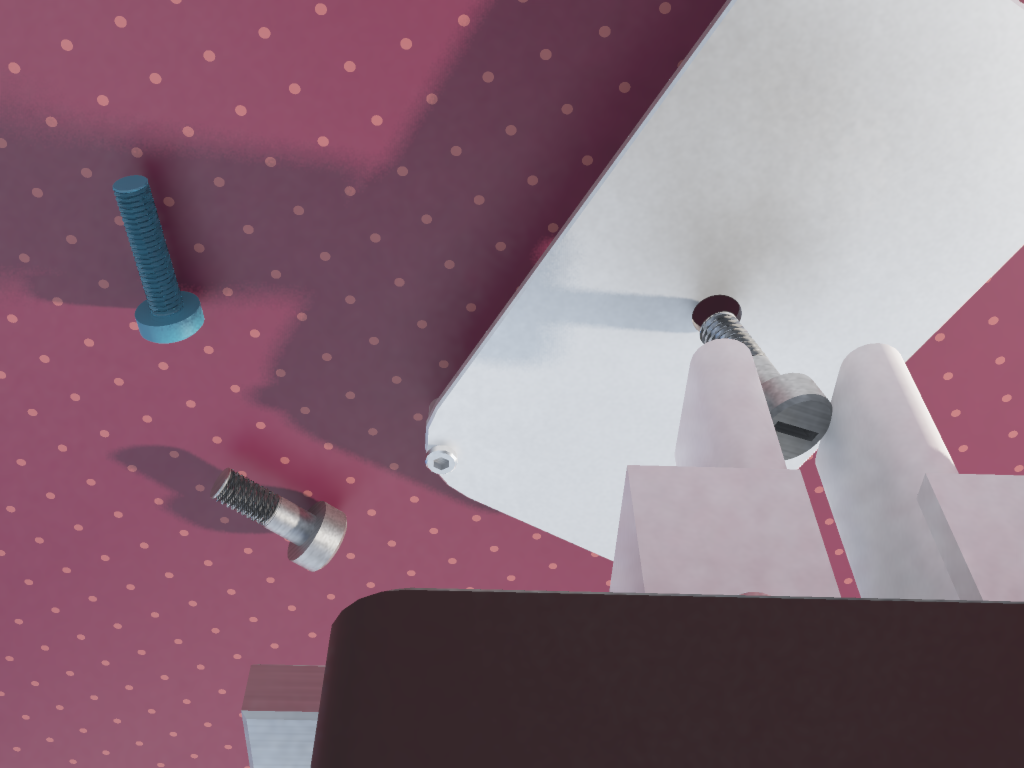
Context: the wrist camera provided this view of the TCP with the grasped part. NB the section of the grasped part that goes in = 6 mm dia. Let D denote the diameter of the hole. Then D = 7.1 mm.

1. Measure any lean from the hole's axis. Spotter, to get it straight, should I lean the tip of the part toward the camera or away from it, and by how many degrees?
Away from the camera, 10.5°
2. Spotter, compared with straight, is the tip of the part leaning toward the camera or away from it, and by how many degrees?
Toward the camera, 10.5°
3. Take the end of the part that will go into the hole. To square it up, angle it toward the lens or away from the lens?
Away from the lens
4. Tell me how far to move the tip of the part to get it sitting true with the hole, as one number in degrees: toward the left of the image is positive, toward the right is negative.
-15.5°
